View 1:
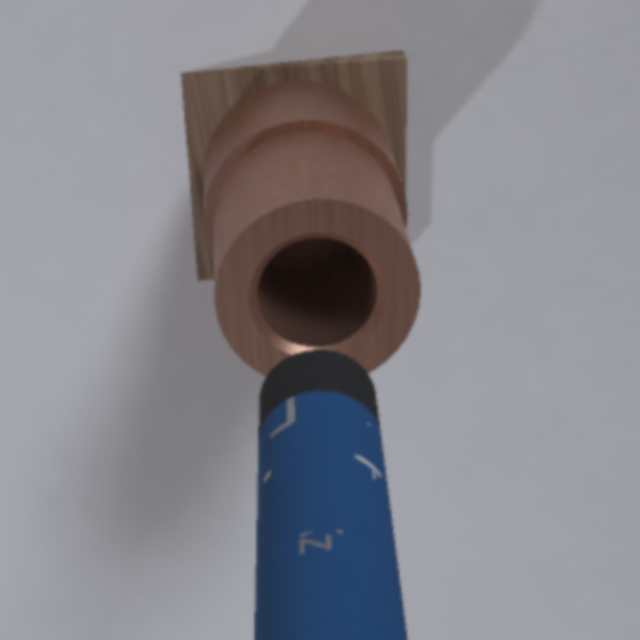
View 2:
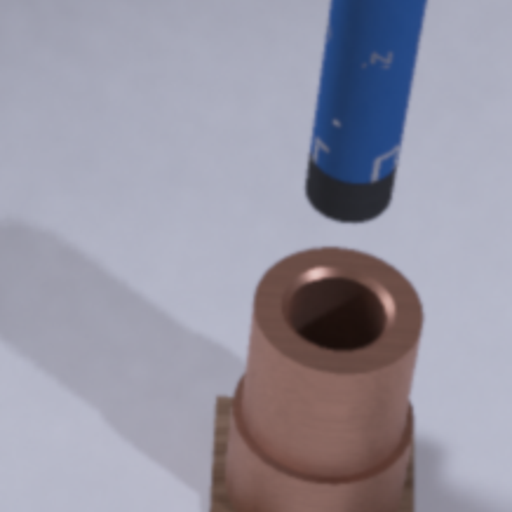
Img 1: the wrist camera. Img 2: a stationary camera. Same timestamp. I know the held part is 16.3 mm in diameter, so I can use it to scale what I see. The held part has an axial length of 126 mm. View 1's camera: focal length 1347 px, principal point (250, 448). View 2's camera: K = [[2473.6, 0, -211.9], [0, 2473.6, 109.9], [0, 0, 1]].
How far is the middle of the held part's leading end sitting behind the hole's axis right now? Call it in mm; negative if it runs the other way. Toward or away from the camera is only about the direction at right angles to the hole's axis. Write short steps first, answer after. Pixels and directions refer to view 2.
View 2: leading end at (347, 194), hole at (338, 309)
View 1: leading end at (317, 397), hole at (317, 297)
Let g be the gap along the axis, d the offset away from view 2's camera, and s the offset to the right in view 2
s ≈ -1.3 mm
In view 2 it looks 21.9 mm out along the axis: 0.66 g + 0.75 d = 21.9
In view 1 it looks -2.3 mm across the axis (right is positive): 0.98 d - 0.21 s = -2.3
Solving: g = 36.2 mm, d = -2.6 mm
Answer: -2.6
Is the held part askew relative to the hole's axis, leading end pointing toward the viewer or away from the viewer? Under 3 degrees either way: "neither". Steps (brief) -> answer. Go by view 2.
Leading end at (347, 194)
30 mm back along its center line: (364, 86)
If it were straight, that would be at (363, 81)
The difference has a component of 4.7 px toward the viewer
At about 3.81 px/mm, that's 4.7 / 3.81 = 1.2 mm
Its rear end leans asin(1.2 / 30) = 2° that way, so its leading end points away from the viewer
Answer: neither
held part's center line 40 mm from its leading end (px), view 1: (326, 571)
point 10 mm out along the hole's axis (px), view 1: (322, 324)
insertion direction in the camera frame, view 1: [-0.03, -0.52, 0.85]
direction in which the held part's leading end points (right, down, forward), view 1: [0.02, -0.53, 0.85]
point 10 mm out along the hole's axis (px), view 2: (342, 276)
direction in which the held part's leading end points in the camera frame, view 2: [0.06, 0.68, 0.73]
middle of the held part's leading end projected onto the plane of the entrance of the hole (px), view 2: (329, 317)
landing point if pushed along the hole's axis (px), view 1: (302, 289)
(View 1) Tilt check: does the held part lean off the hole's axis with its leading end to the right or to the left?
right
